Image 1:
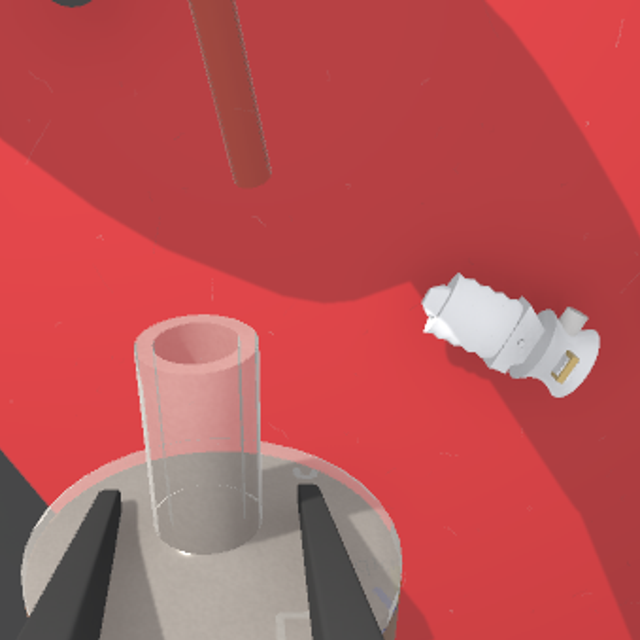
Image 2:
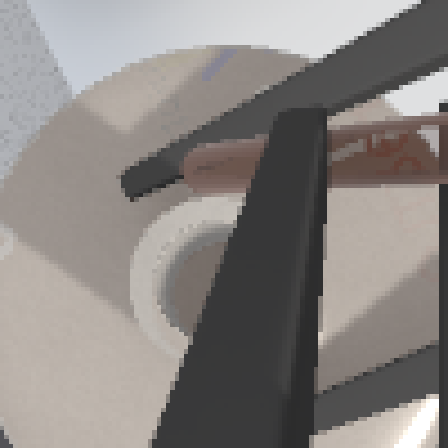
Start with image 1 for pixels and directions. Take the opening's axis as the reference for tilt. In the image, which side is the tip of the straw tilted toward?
Right

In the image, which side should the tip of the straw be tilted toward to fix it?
Left

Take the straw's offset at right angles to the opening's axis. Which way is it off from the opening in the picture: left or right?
Right

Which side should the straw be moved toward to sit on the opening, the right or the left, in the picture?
left

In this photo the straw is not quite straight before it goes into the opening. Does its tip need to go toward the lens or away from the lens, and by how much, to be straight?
Toward the lens, 14°

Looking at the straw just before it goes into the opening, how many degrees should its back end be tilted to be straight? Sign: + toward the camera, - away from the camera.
-14°

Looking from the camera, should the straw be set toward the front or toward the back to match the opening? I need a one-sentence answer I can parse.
It should be set toward the back.

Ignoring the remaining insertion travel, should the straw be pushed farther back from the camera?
Yes.
